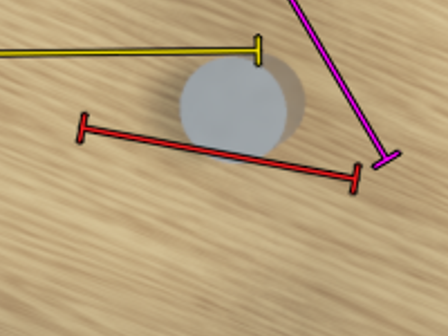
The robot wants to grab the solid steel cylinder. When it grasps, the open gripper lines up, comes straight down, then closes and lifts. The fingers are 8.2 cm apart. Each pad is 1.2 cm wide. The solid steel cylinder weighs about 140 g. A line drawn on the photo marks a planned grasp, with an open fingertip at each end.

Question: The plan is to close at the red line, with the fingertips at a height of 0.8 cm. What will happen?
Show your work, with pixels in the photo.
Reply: Open fingertips: (82, 127) and (355, 178)
Way in: clear.
The fingers overlap it by 1.9 cm from their tips.
They only catch its edge, so the first finger pushes it aside.
Answer: A finger catches its edge, and pushes it aside.
